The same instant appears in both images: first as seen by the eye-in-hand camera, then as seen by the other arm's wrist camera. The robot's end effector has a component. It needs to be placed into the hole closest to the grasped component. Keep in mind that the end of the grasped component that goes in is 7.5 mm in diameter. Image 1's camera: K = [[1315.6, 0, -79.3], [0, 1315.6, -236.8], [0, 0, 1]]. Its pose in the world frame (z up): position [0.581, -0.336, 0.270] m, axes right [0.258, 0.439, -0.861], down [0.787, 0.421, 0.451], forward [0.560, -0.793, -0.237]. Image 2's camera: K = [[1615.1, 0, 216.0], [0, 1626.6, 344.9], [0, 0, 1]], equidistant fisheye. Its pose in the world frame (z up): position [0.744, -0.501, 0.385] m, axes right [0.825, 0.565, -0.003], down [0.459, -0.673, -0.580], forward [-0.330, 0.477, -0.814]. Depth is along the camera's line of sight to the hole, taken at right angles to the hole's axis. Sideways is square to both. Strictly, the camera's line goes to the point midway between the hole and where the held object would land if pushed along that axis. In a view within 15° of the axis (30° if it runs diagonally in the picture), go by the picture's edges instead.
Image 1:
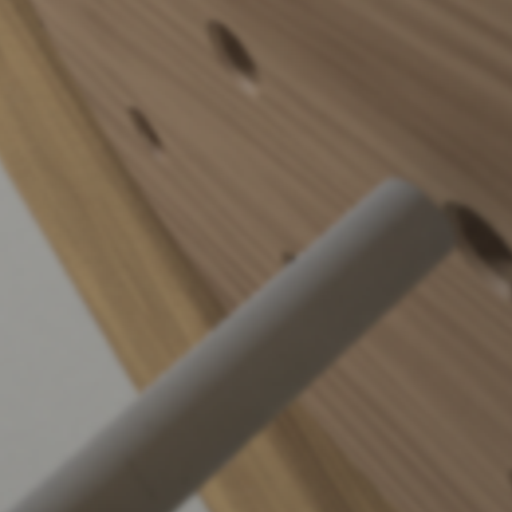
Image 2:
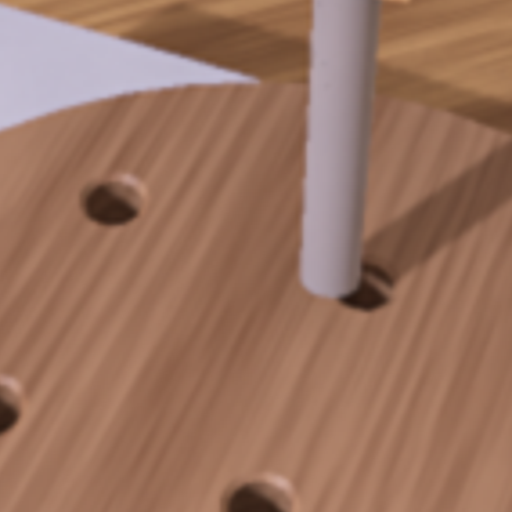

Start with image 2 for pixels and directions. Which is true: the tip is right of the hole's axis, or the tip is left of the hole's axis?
Left

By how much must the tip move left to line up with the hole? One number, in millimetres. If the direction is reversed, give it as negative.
-4

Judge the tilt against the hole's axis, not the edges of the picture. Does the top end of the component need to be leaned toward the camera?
Yes

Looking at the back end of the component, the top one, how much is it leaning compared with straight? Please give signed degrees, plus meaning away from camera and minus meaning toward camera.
+11°

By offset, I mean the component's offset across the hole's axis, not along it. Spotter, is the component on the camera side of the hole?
Yes

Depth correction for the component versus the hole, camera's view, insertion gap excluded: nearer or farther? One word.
farther
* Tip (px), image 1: (416,217)
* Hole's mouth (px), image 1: (484,251)
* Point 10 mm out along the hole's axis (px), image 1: (392,316)
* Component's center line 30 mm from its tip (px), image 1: (162,447)
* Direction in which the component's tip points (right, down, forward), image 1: [0.80, -0.43, 0.42]
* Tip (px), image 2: (330,277)
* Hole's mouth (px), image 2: (364,282)
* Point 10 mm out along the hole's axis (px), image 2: (370,232)
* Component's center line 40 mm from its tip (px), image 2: (347,2)
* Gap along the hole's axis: 3 mm
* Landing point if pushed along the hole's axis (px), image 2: (328,293)
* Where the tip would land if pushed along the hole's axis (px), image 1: (446,197)
